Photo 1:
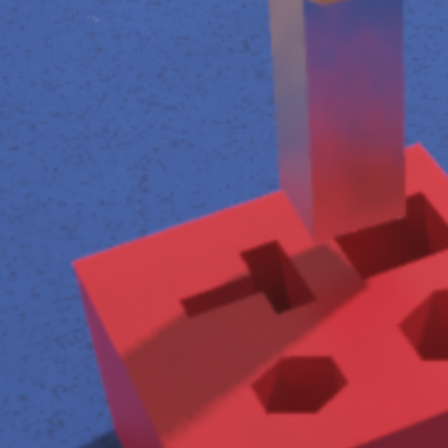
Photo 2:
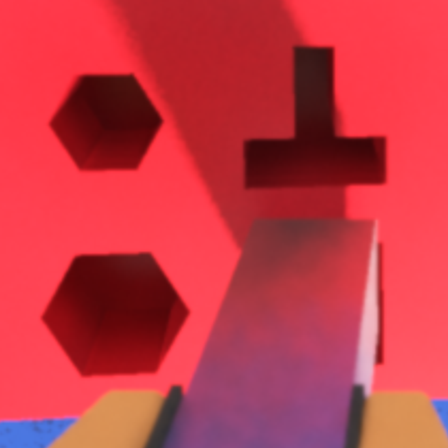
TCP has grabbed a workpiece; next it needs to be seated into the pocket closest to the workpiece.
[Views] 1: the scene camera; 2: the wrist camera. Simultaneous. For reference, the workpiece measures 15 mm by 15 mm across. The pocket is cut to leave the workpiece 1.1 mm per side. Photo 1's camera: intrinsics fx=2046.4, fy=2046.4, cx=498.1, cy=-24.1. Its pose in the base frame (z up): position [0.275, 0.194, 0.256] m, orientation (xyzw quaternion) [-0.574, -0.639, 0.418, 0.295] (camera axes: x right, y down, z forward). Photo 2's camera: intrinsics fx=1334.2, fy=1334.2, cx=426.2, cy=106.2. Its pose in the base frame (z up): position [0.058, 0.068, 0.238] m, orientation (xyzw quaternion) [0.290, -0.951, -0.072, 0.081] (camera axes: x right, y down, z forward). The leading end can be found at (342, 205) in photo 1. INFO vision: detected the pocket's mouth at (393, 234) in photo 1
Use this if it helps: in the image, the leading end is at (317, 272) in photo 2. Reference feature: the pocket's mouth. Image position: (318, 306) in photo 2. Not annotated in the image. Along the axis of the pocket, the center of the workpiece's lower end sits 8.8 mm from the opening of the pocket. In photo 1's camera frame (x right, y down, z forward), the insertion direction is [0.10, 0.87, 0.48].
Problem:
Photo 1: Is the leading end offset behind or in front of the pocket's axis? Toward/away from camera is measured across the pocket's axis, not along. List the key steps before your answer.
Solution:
Photo 1: leading end at (342, 205), pocket at (393, 234)
Photo 2: leading end at (317, 272), pocket at (318, 306)
Let g be the gap along the axis, d the offset away from photo 1's camera, and s the offset to the right in photo 1
s ≈ -7.1 mm
In photo 1 it looks 5.7 mm out along the axis: 0.82 g + 0.58 d + 0.01 s = 5.7
In photo 2 it looks 0.2 mm across the axis (right is positive): 0.93 d - 0.36 s = 0.2
Solving: g = 8.8 mm, d = -2.5 mm
Answer: In front
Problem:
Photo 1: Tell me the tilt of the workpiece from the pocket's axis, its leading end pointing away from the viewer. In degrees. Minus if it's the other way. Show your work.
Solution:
Leading end at (342, 205)
30 mm back along its center line: (336, 46)
If it were straight, that would be at (313, 38)
The difference has a component of 9.6 px toward the viewer
At about 3.36 px/mm, that's 9.6 / 3.36 = 2.9 mm
Its rear end leans asin(2.9 / 30) = 6° that way, so its leading end points away from the viewer
Answer: 6
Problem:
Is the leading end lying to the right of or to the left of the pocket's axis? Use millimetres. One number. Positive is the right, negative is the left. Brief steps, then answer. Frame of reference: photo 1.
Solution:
Leading end at (342, 205), pocket at (393, 234)
Gap along the axis ≈ 8.8 mm
Pushed straight in, it lands at (350, 251)
Its miss has a component of 45.1 px to the left
Scale that way ≈ 6.38 px/mm
Offset = 45.1 / 6.38 = 7.1 mm
Answer: -7.1
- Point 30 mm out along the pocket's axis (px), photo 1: (367, 73)
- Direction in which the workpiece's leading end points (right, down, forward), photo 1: [-0.01, 0.84, 0.55]
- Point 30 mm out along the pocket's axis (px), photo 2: (327, 396)
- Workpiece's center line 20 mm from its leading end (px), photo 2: (301, 340)
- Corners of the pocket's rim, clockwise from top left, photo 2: (251, 246), (382, 241), (384, 365), (255, 370)
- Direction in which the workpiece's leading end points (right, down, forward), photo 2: [0.01, -0.26, 0.97]
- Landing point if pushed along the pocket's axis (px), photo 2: (314, 252)
